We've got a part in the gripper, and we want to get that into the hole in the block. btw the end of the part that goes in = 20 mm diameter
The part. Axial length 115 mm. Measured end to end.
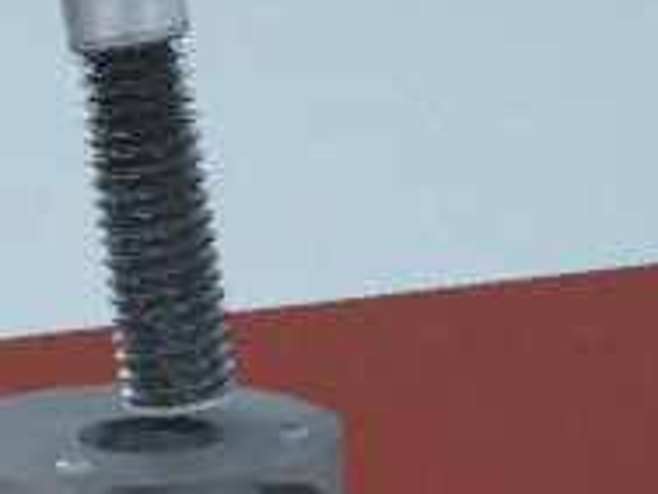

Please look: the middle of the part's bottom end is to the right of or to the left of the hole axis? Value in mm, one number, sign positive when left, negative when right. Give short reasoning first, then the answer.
Tip at (181, 402), hole at (151, 433)
Gap along the axis ≈ 3.3 mm
Pushed straight in, it lands at (182, 421)
Its miss has a component of 30.6 px right
Scale that way ≈ 6.04 px/mm
Offset = 30.6 / 6.04 = 5.1 mm
Final answer: -5.1
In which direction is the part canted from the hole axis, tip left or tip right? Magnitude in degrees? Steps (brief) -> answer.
Tip at (181, 402)
50 mm back along its center line: (137, 98)
If it were straight, that would be at (177, 94)
The difference has a component of 39.9 px left
At about 6.32 px/mm, that's 39.9 / 6.32 = 6.3 mm
Its top leans asin(6.3 / 50) = 7° that way, so its tip points right
Final answer: 7° right
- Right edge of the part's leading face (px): (235, 394)
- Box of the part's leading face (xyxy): [128, 388, 235, 417]
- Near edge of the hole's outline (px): (151, 450)
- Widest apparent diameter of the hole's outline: 126 px
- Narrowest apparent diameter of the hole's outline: 31 px
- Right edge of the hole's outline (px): (215, 432)
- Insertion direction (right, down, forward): [0.04, 0.95, 0.30]
